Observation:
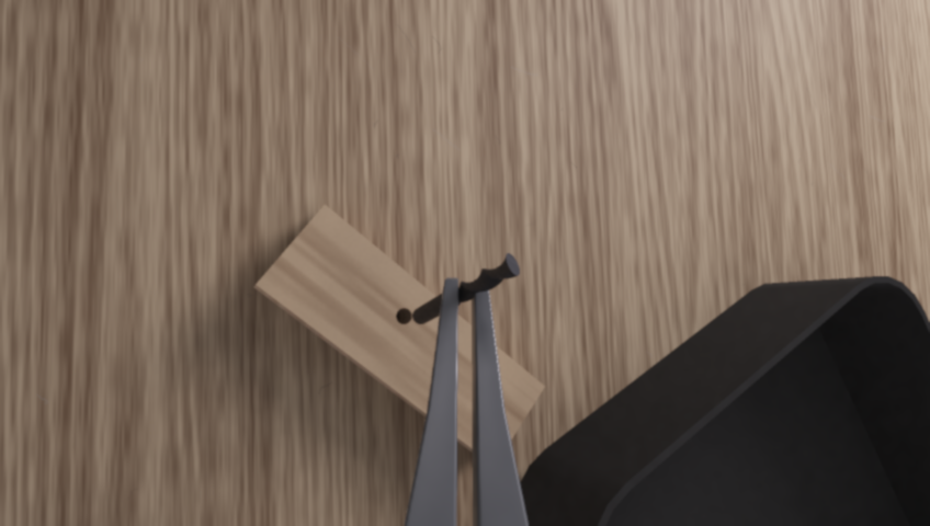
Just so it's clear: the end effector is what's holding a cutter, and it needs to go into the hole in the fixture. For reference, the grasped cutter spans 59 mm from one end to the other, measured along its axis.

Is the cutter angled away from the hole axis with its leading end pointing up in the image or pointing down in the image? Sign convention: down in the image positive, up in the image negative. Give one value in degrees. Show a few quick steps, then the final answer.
Leading end at [420, 316]
50 mm back along its center line: [493, 275]
If it were straight, that would be at [492, 315]
The difference has a component of 40.4 px up in the image
At about 4.82 px/mm, that's 40.4 / 4.82 = 8.4 mm
Its rear end leans asin(8.4 / 50) = 10° that way, so its leading end points down in the image
Answer: 10

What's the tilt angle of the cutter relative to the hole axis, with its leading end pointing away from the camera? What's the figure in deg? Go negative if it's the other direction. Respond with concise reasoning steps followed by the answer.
Leading end at [420, 316]
50 mm back along its center line: [493, 275]
If it were straight, that would be at [492, 315]
The difference has a component of 2.8 px away from the camera
At about 4.39 px/mm, that's 2.8 / 4.39 = 0.6 mm
Its rear end leans asin(0.6 / 50) = 1° that way, so its leading end points towards the camera
Answer: -1
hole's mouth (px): [404, 316]
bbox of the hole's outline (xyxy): [396, 308, 411, 324]
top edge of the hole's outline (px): [404, 308]
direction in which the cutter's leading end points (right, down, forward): [-0.37, 0.25, 0.89]
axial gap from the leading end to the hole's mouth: 16.9 mm
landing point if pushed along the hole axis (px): [403, 316]
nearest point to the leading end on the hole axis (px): [420, 316]
